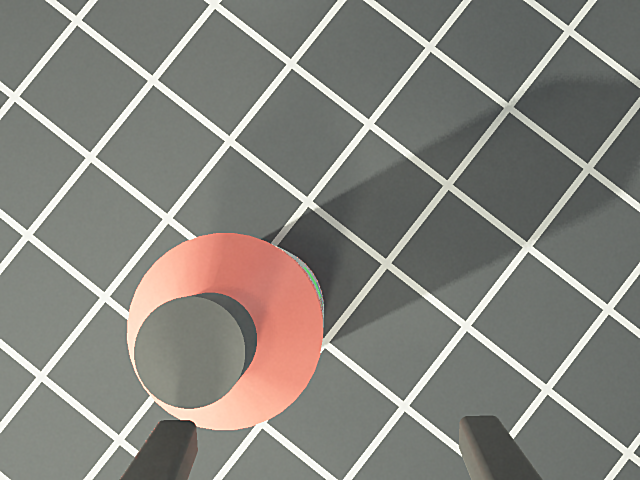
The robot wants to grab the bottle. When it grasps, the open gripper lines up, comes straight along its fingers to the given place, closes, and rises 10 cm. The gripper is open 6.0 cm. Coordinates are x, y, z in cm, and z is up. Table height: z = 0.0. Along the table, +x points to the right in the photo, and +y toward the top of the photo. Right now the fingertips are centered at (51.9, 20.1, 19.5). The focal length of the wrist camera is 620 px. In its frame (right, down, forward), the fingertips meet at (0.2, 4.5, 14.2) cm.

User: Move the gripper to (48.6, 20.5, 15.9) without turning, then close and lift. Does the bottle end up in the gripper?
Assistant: No

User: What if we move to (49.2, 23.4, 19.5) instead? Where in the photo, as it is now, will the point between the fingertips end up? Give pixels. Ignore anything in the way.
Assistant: (213, 294)

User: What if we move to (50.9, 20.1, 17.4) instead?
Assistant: (288, 415)
